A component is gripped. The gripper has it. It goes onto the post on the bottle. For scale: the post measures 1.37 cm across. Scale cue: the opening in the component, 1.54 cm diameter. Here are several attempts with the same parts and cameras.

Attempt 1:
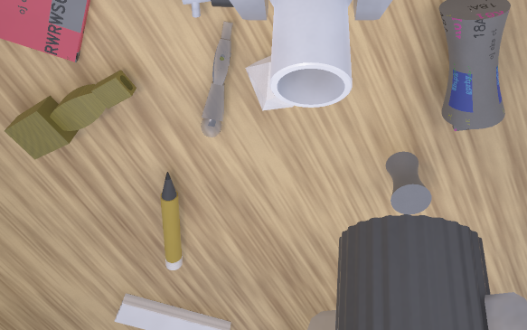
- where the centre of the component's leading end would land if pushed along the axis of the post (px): (393, 101)
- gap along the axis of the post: 0.0238 m

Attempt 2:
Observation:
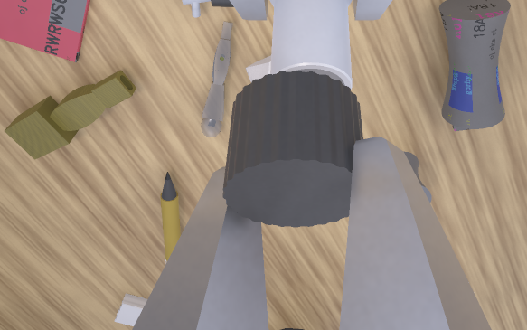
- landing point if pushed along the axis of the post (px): (297, 87)
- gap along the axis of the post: 0.0046 m

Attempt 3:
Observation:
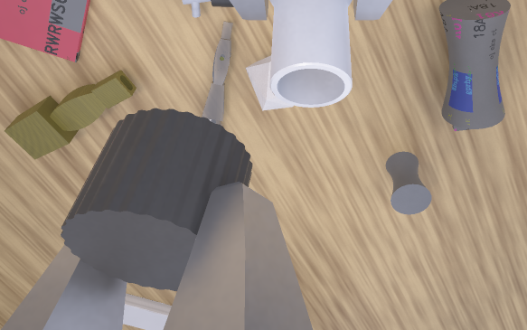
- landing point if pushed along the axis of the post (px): (195, 75)
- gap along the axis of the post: 0.0138 m
